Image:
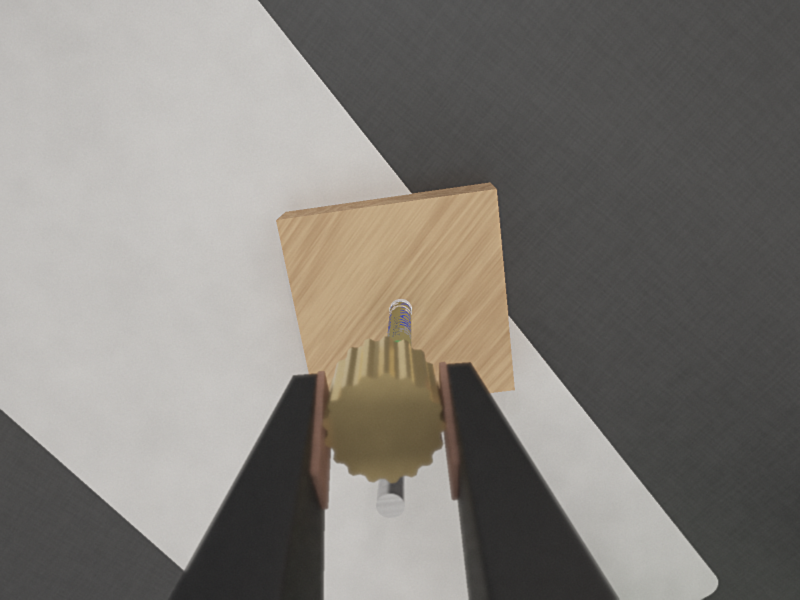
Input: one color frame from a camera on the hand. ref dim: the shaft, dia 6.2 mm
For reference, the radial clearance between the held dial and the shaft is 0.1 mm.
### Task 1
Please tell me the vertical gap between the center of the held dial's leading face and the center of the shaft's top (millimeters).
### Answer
6.8 mm
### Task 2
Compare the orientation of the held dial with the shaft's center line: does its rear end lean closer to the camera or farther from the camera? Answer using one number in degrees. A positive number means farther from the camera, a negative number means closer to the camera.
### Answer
-2
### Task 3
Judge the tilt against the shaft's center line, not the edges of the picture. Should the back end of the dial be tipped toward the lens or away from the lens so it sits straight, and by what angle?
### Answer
Away from the lens, 2°
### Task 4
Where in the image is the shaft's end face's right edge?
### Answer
[404, 507]
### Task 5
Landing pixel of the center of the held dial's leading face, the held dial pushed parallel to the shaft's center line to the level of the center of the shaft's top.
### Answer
[386, 370]
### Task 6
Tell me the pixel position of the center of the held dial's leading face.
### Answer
[384, 386]
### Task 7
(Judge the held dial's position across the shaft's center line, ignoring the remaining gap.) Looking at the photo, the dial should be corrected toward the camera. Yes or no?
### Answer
No
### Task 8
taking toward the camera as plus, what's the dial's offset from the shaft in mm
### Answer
+32.0 mm
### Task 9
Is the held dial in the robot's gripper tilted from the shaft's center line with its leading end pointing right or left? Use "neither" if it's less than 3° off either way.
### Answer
neither
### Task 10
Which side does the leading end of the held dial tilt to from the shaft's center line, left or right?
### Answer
Left
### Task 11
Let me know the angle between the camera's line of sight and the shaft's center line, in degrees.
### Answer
38°
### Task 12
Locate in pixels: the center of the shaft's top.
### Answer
[390, 506]
